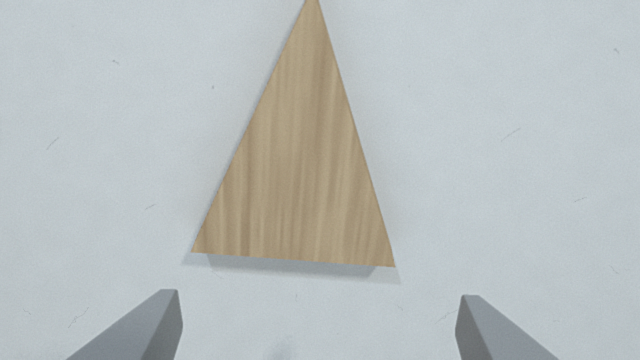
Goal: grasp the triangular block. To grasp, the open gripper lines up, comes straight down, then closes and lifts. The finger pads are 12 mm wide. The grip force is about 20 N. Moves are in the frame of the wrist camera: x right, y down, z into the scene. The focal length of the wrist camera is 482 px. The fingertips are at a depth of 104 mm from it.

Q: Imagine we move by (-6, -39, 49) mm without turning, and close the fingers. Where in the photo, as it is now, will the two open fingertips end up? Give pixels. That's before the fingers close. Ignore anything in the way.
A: (205, 143) and (394, 147)

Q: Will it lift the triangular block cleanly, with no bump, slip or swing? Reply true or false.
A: true
